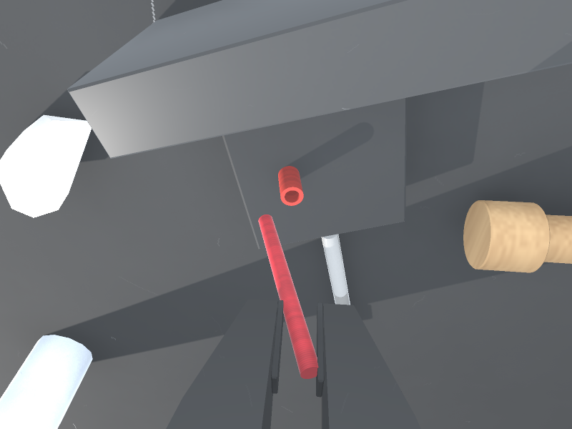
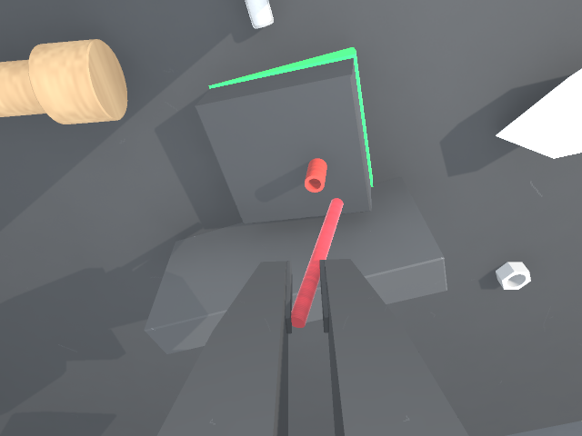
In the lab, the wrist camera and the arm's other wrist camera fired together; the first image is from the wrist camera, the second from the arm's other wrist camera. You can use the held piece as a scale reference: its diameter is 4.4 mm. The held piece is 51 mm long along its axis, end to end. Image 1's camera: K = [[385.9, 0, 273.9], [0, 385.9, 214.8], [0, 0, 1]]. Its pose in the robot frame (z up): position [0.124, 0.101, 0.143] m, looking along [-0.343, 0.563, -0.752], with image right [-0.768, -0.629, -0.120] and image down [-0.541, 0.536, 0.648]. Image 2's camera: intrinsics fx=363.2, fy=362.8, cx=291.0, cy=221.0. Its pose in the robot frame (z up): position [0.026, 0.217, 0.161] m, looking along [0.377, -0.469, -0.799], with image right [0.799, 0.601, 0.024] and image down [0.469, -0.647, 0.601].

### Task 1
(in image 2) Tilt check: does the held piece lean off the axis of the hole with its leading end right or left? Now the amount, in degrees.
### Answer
Right, 8°

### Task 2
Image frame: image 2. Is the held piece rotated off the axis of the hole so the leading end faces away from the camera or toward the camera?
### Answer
Toward

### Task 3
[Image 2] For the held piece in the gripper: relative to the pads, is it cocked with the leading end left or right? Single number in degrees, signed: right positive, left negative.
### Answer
16
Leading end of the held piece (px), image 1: (265, 220)
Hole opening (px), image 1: (292, 196)
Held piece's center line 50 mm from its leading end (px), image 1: (309, 367)
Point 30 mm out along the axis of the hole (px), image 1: (302, 261)
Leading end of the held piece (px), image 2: (337, 203)
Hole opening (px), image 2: (314, 184)
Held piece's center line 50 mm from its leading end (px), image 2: (297, 318)
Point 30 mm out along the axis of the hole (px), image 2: (304, 235)
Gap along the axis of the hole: 11.7 mm
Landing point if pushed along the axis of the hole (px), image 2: (338, 185)
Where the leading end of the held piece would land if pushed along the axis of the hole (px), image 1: (264, 197)
